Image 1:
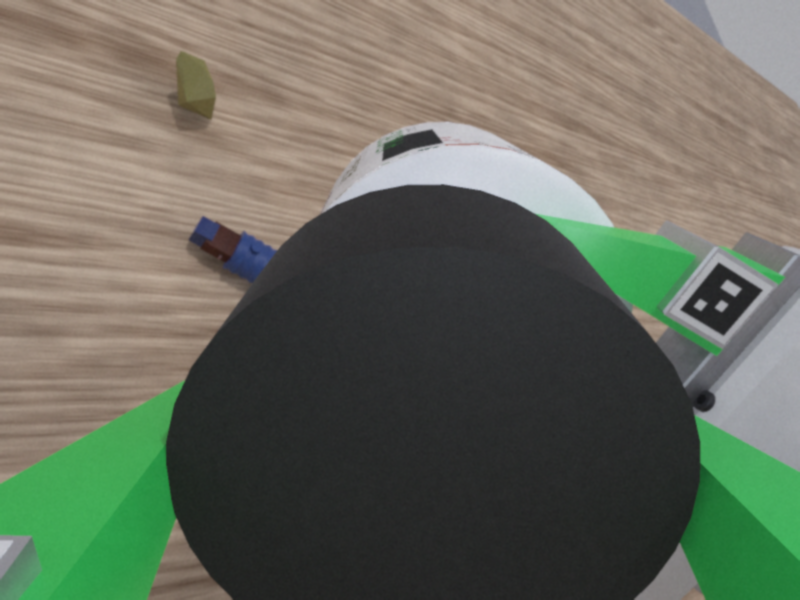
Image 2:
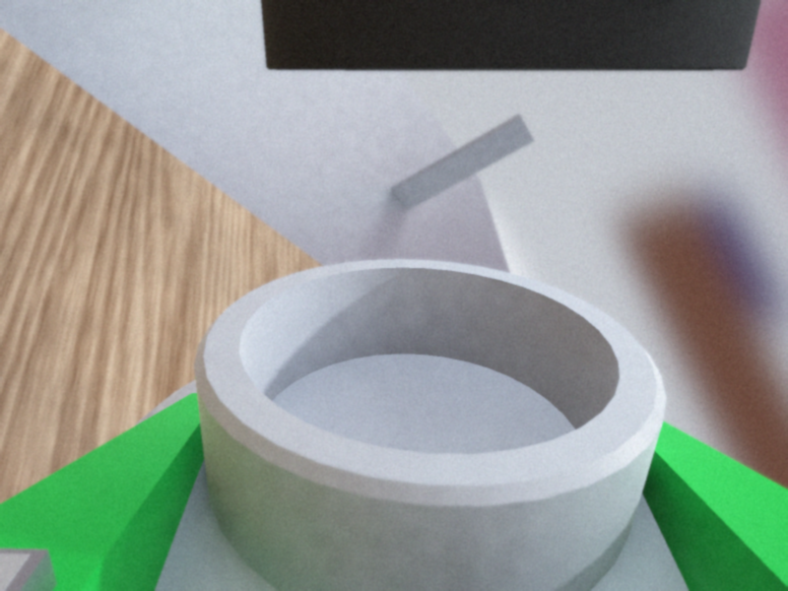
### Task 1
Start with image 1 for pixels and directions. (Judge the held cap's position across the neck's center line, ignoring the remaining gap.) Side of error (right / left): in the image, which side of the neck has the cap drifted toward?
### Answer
Left

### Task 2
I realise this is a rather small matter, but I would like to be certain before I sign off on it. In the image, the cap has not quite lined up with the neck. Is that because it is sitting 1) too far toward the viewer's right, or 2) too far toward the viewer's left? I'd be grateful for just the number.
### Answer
2

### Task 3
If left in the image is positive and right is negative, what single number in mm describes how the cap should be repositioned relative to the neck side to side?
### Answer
-8.2 mm

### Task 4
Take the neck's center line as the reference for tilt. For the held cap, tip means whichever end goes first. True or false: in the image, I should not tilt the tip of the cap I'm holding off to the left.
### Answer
False

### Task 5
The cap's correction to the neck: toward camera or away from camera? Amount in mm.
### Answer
Away from camera, 17.5 mm.
